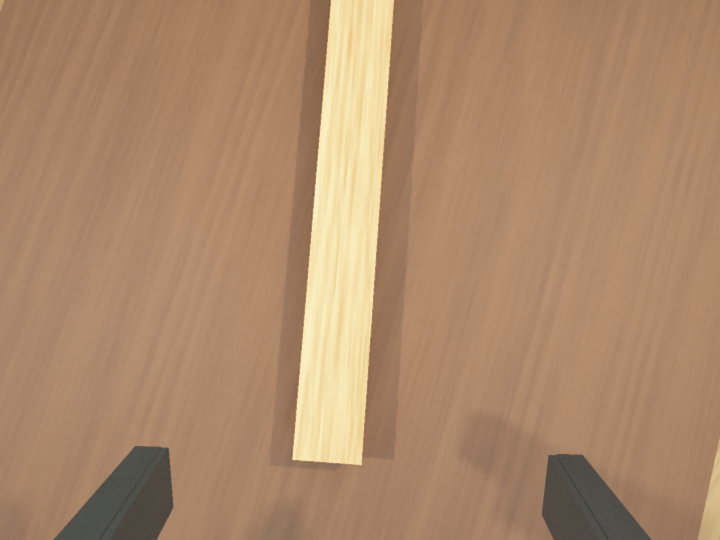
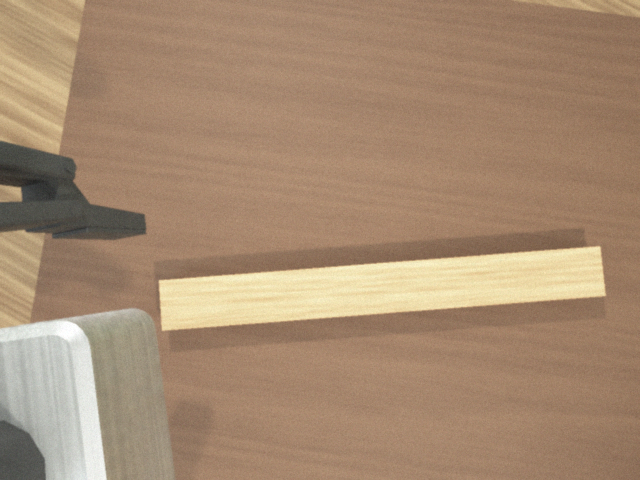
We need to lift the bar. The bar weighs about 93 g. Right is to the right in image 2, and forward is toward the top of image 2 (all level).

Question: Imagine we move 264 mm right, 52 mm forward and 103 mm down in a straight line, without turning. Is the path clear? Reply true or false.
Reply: true
